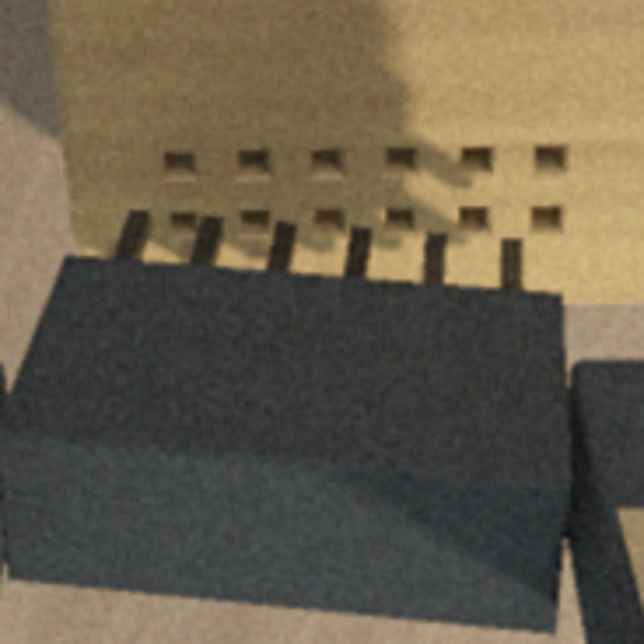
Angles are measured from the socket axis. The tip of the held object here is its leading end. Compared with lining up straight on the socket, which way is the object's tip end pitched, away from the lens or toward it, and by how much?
Away from the lens, 3°

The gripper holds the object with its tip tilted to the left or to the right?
The tip is tilted to the right.

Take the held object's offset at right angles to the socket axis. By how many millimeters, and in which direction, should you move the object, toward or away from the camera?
4 mm toward the camera

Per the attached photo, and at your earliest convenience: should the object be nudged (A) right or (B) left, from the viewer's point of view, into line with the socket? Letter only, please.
A
